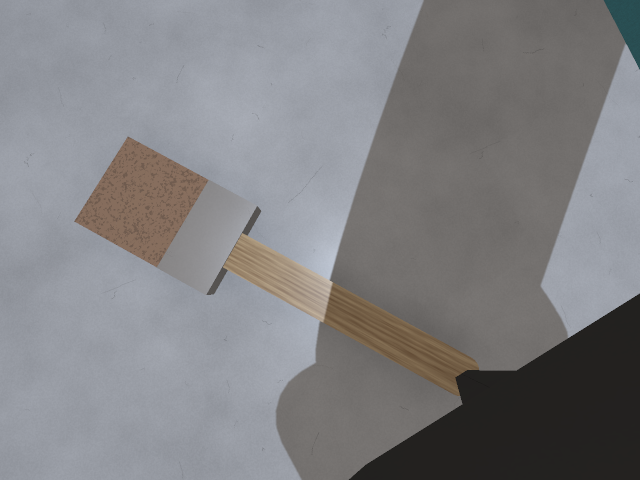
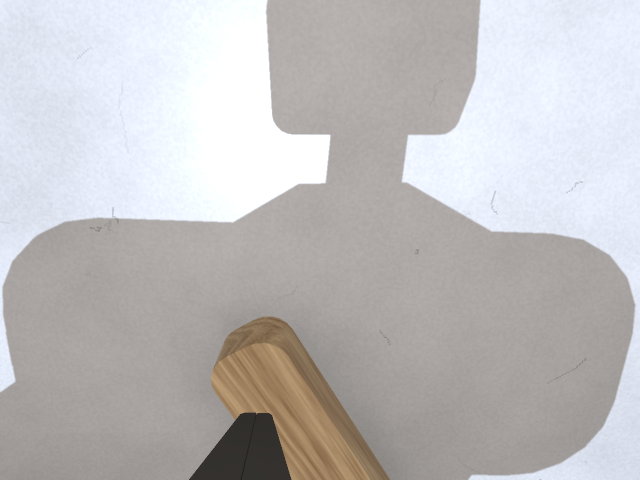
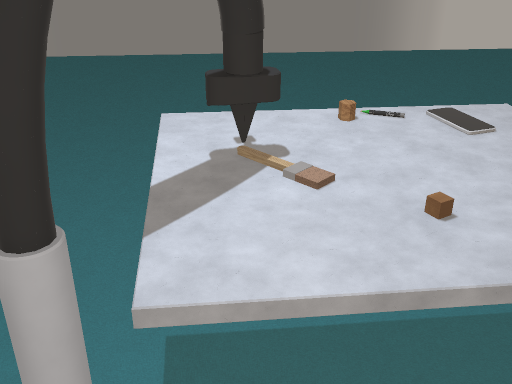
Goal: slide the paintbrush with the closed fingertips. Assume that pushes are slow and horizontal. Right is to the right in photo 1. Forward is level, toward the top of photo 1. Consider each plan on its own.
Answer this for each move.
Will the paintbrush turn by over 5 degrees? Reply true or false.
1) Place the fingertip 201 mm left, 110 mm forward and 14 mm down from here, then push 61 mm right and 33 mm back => false
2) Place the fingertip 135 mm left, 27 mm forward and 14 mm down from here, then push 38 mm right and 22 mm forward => false
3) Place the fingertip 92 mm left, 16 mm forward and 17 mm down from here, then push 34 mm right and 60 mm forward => true
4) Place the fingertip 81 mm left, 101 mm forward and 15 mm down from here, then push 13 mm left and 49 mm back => false
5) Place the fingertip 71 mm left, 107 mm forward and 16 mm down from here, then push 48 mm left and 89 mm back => true
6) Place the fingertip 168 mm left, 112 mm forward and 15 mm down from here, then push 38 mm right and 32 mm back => false
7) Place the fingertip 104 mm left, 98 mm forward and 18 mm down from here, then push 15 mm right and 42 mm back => false
